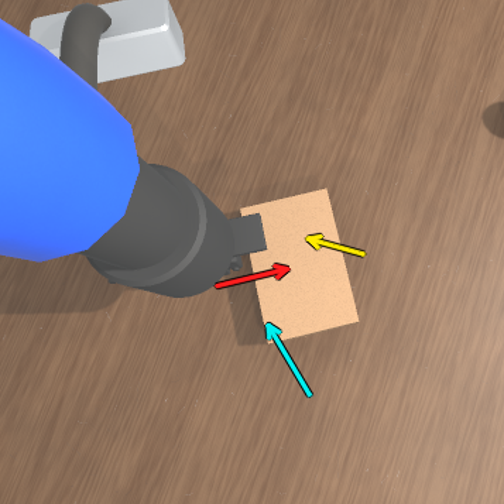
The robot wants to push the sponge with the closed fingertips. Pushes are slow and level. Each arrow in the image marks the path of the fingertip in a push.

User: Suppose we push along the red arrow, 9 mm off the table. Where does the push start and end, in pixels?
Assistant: From [217, 285] to [287, 269]

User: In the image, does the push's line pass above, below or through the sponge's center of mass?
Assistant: Through it

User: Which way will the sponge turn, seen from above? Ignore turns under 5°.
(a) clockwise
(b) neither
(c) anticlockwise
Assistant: b
